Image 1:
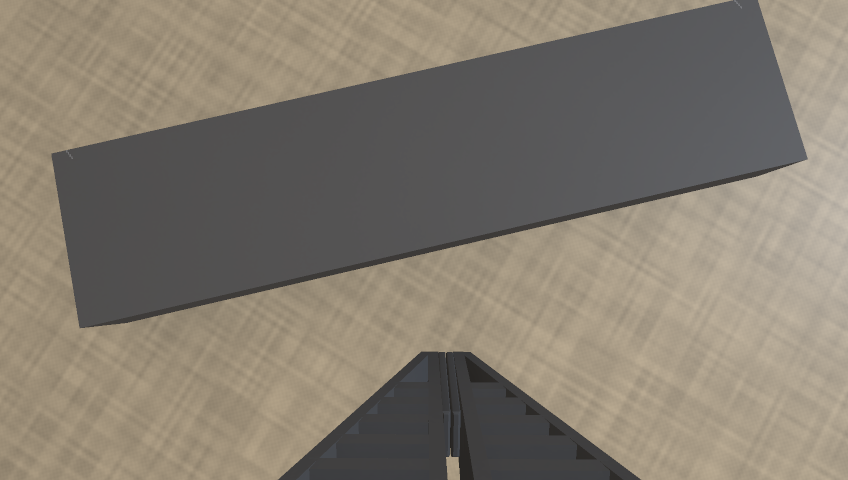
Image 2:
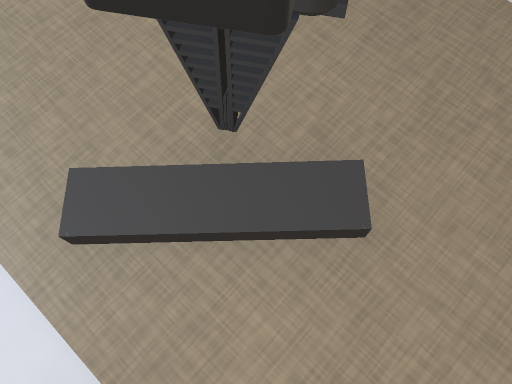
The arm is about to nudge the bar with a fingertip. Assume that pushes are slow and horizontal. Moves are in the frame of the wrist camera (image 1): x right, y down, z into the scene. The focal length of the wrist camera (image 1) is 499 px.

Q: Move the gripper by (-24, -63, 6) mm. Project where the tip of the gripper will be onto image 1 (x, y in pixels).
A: (344, 103)

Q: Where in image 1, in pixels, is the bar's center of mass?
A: (428, 165)

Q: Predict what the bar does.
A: It slides, and turns clockwise by about 30° (seen from above).
